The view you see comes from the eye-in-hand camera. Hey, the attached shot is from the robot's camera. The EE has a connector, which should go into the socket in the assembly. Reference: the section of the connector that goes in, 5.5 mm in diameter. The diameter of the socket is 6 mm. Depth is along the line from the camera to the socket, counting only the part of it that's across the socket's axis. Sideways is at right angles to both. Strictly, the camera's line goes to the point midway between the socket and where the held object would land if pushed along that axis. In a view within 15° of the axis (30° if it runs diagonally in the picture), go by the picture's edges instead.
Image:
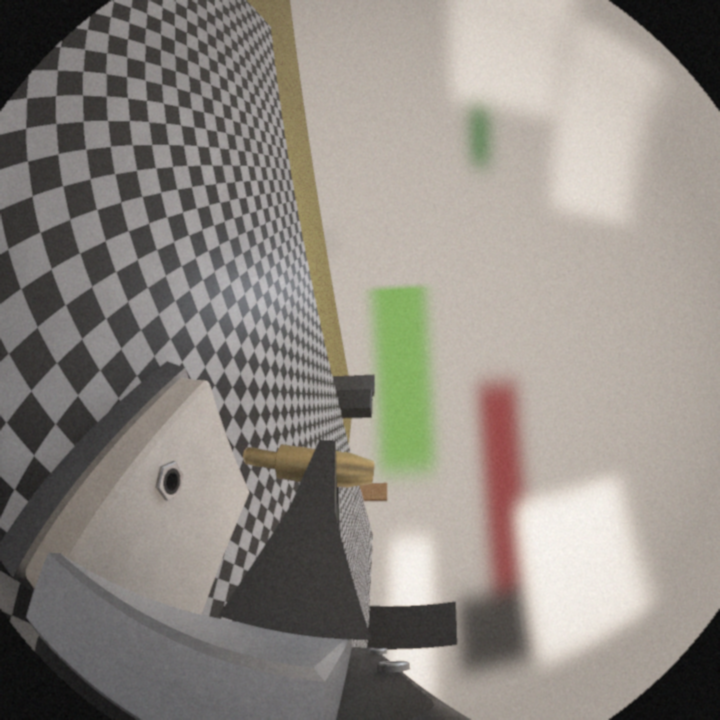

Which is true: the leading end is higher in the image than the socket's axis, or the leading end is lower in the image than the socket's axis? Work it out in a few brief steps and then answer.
Leading end at (245, 455), socket at (172, 481)
Gap along the axis ≈ 21.2 mm
Pushed straight in, it lands at (191, 443)
Its miss has a component of 42.4 px up in the image
Scale that way ≈ 3.04 px/mm
Offset = 42.4 / 3.04 = 13.9 mm
Final answer: higher

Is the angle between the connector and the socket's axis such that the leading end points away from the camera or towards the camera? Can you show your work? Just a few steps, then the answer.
If it were straight, the connector would be seen about 64° from end-on
It's seen about 70° from end-on
Its tail end leans 70 - 64 = 6° away from the camera, so its leading end points towards the camera
Final answer: towards

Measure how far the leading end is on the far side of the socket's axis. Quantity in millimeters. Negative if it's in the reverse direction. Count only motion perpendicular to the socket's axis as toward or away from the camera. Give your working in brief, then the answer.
Leading end at (245, 455), socket at (172, 481)
Gap along the axis ≈ 21.2 mm
Pushed straight in, it lands at (191, 443)
Its miss has a component of 11.4 px away from the camera
Scale that way ≈ 1.87 px/mm
Offset = 11.4 / 1.87 = 6.1 mm
Final answer: 6.1
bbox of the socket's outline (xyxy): [165, 472, 178, 490]
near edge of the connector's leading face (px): (243, 454)
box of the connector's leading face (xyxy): [243, 449, 247, 461]
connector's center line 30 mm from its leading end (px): (343, 469)
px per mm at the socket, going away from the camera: 2.0
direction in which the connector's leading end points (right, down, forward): [-0.99, -0.11, -0.03]
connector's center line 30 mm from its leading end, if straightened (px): (343, 468)
